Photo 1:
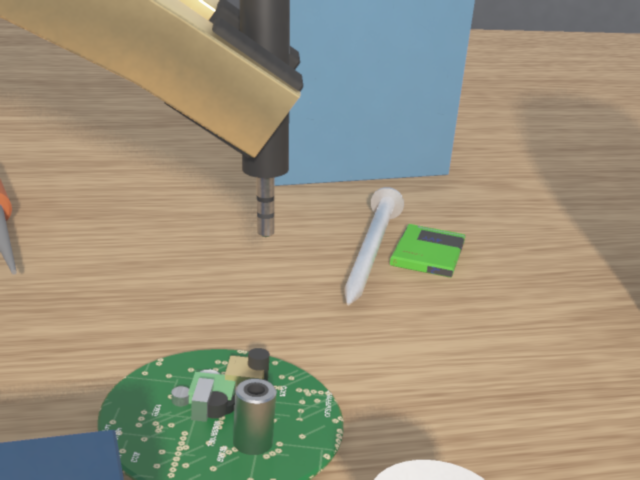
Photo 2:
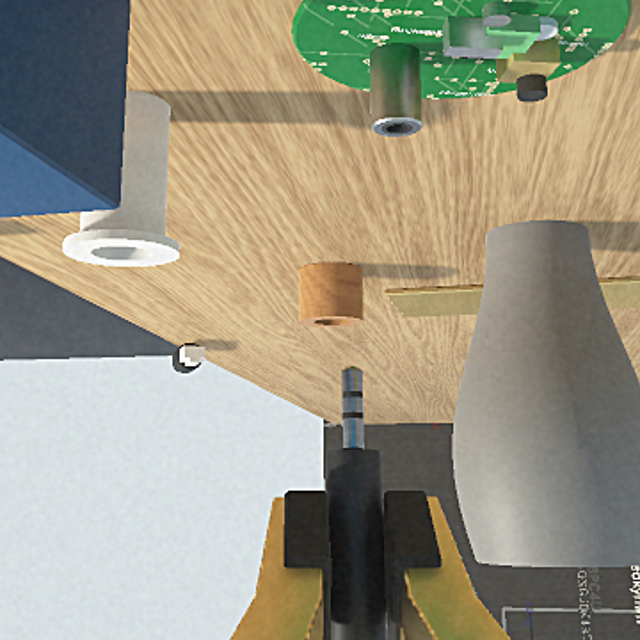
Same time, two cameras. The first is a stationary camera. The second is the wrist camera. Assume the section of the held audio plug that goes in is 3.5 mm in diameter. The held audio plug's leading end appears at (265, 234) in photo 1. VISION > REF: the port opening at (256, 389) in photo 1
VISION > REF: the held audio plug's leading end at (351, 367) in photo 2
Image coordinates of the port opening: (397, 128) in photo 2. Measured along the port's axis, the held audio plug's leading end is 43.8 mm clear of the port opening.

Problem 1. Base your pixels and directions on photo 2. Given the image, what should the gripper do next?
Swing the held audio plug's back end 3.4 degrees away from the camera, pivoting on its tip. Shift the held audio plug 9.0 mm right and 0.9 mm away from the camera. Then push it straight in.
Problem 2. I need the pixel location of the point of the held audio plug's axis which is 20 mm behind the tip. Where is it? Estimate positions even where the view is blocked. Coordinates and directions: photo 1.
(265, 140)
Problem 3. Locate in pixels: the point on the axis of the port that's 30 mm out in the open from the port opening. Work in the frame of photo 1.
(263, 274)
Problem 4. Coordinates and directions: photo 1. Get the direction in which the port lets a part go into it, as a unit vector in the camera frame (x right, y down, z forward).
[-0.08, 0.90, 0.43]
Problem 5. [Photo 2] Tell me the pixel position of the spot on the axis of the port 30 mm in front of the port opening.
(402, 288)
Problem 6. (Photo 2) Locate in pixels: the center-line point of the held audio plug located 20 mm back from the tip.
(354, 489)
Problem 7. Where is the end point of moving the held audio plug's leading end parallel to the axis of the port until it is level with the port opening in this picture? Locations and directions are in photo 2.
(347, 128)
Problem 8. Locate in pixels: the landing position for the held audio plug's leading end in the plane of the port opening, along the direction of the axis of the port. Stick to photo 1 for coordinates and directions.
(254, 413)
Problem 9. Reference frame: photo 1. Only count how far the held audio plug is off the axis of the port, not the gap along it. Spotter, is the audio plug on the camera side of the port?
Yes
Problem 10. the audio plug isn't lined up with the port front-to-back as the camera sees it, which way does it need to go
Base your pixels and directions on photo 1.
back, away from the camera
